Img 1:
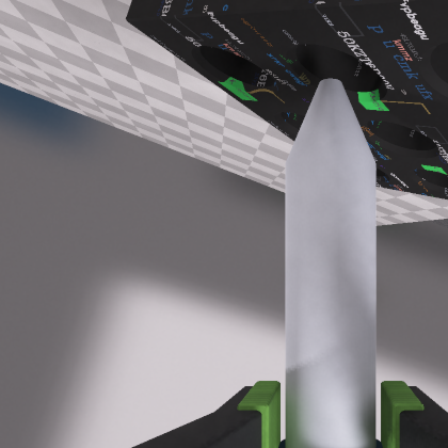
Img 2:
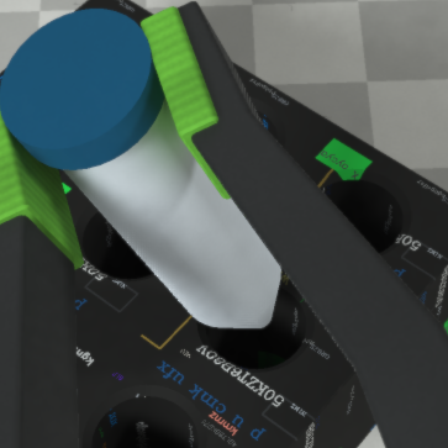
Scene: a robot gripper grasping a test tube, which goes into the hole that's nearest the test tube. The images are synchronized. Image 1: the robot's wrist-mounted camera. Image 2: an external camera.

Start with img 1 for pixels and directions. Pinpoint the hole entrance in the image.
x=336, y=75

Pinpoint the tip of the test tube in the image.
x=330, y=83

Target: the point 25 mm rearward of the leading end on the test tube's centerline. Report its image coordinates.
x=330, y=176

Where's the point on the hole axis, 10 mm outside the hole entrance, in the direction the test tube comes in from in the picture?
x=324, y=110

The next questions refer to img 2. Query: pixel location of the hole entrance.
x=255, y=320

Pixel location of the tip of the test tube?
x=259, y=316

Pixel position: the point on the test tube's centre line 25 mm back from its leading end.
x=225, y=272

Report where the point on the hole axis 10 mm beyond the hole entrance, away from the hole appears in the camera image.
x=255, y=298

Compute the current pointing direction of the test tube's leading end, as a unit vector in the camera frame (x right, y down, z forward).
[0.31, 0.45, 0.84]

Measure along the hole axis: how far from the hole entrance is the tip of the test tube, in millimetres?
2.9 mm

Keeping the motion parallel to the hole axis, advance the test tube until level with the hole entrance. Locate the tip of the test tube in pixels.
x=259, y=322

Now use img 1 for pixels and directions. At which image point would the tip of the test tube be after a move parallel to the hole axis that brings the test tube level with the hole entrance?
x=334, y=73

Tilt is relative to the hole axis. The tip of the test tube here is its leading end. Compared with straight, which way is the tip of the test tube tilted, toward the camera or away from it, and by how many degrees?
Away from the camera, 3°

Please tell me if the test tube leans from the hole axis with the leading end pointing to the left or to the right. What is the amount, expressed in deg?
19° left

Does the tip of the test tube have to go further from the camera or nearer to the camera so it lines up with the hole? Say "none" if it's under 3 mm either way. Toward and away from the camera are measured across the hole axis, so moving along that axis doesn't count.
none

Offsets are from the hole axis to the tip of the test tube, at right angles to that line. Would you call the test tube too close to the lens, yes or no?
Yes

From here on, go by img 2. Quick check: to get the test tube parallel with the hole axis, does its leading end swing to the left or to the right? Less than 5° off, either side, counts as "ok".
left

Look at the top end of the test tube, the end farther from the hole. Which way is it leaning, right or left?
Left

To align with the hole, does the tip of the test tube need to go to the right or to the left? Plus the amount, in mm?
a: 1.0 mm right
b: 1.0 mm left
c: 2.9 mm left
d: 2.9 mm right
b

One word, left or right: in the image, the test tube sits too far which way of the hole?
right
